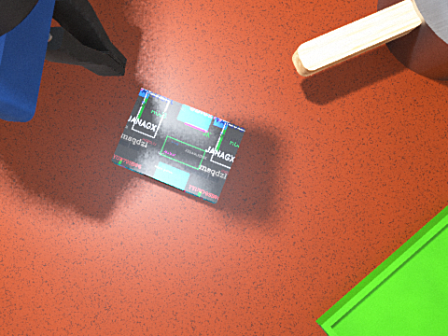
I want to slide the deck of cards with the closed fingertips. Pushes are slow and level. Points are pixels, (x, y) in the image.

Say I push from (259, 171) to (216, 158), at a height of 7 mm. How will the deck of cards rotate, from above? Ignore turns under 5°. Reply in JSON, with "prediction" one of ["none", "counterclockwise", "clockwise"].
{"prediction": "none"}
